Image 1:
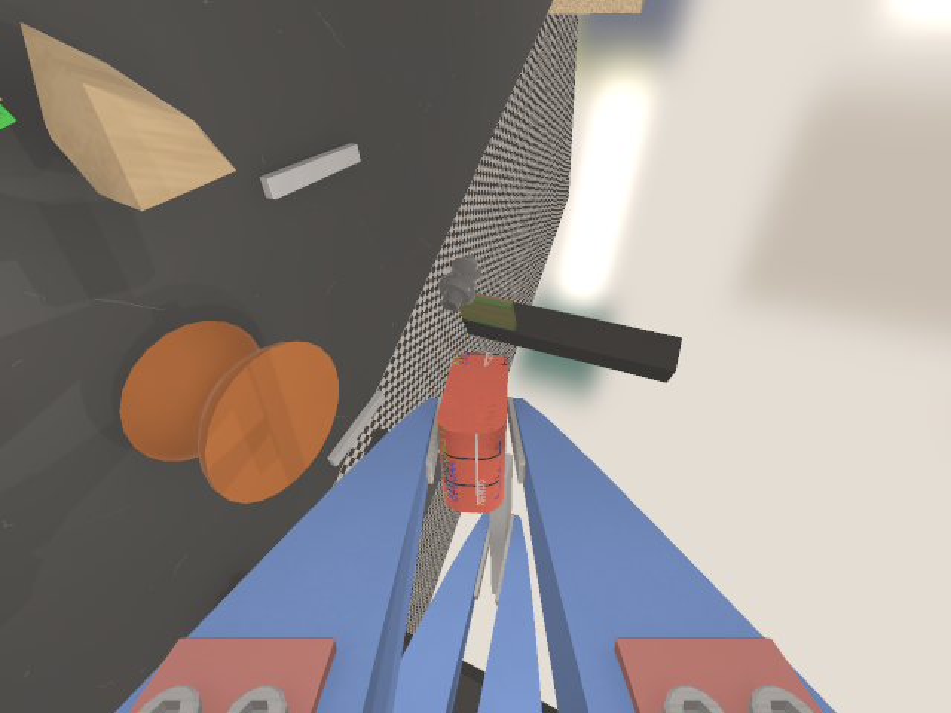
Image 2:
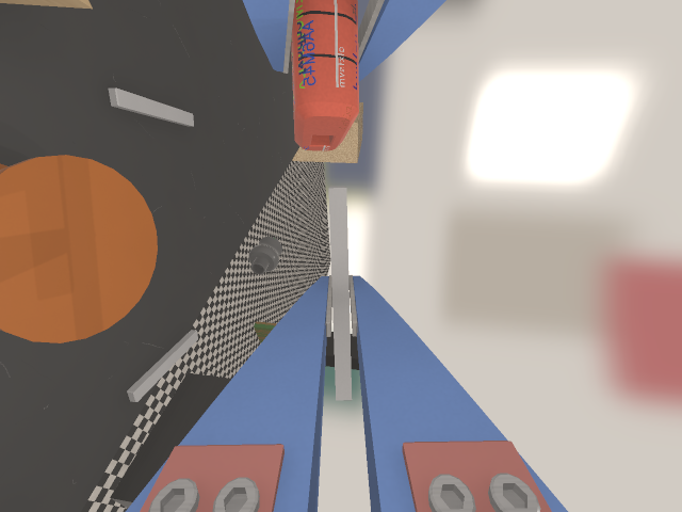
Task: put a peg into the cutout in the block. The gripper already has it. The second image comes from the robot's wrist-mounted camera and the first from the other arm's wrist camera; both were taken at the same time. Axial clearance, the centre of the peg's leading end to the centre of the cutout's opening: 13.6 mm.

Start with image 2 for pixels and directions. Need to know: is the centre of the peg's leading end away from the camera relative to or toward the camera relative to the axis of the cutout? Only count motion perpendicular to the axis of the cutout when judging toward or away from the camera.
Away
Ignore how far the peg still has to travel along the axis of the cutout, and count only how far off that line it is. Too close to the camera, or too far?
Too far.
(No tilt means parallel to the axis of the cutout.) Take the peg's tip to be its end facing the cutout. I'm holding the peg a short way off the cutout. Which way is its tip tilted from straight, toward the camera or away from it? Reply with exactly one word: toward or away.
toward
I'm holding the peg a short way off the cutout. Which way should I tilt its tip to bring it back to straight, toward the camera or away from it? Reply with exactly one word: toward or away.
away
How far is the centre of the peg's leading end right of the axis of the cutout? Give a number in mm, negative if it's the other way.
5
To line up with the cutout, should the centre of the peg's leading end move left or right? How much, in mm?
Left, 5 mm
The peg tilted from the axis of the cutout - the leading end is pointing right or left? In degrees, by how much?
Left, 0.6°
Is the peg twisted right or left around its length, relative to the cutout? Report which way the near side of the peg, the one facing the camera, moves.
Left
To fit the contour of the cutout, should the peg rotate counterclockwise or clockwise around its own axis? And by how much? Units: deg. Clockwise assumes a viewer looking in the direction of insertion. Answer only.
Clockwise, 10.8°
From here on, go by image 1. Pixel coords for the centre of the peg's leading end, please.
[501, 462]
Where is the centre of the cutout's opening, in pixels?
[479, 455]
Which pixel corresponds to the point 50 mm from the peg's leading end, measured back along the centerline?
[501, 542]
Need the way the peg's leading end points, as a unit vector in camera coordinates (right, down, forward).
[-0.04, -0.84, -0.54]
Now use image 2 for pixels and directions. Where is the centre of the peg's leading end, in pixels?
[338, 187]
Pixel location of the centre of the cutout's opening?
[321, 141]
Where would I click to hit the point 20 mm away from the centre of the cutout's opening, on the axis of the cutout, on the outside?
[323, 202]
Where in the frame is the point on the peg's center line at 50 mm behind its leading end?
[341, 313]
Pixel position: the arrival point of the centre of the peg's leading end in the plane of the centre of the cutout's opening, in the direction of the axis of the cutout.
[337, 150]
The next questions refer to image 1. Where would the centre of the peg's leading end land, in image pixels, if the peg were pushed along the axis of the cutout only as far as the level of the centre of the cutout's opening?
[501, 434]
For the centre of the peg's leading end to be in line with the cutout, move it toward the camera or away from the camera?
Toward
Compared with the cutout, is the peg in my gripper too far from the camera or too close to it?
It's too far from the camera.
